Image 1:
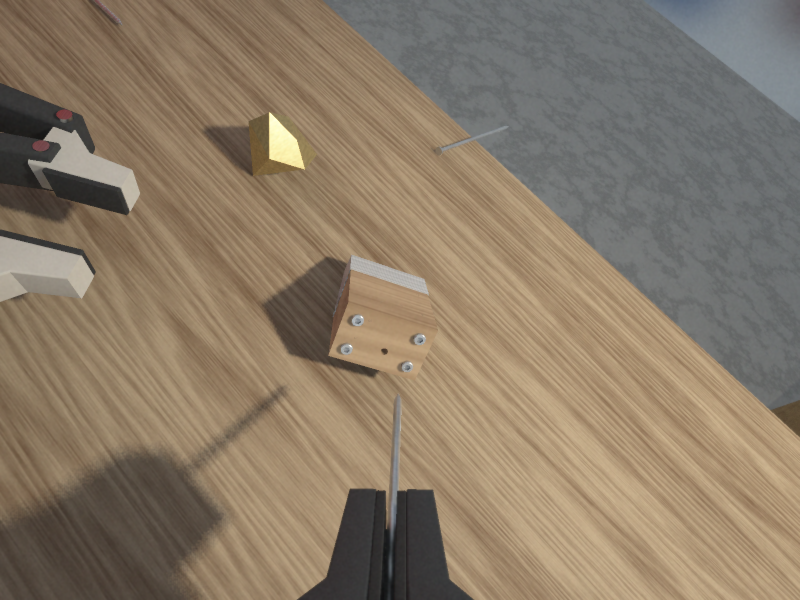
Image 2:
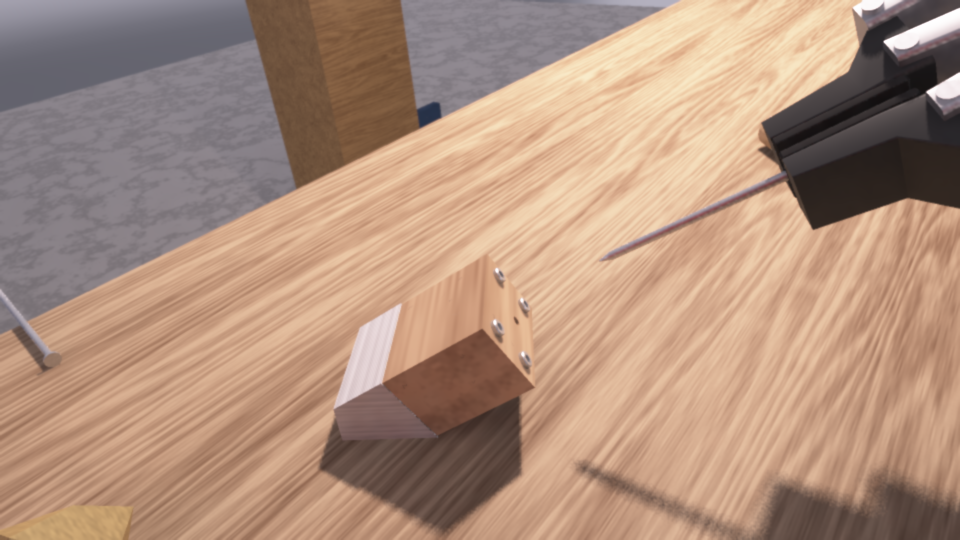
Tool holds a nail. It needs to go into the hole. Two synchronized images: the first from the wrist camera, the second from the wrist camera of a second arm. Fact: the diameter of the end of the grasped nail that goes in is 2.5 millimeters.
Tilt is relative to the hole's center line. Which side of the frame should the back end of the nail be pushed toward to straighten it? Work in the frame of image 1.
Right
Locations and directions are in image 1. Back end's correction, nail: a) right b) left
a
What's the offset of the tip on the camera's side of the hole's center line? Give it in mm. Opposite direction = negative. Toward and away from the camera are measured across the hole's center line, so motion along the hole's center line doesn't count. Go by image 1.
+1.1
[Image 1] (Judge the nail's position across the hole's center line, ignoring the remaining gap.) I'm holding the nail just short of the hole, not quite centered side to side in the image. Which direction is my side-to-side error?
Rightward.
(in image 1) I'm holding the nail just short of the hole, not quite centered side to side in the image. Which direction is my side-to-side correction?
Leftward.
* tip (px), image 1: (398, 393)
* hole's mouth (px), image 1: (384, 351)
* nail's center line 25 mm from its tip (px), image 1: (395, 447)
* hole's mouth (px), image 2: (516, 321)
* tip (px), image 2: (599, 261)
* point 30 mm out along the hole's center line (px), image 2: (609, 271)
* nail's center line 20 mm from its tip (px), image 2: (668, 229)
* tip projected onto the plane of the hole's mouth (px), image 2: (511, 309)
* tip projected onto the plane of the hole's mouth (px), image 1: (393, 348)
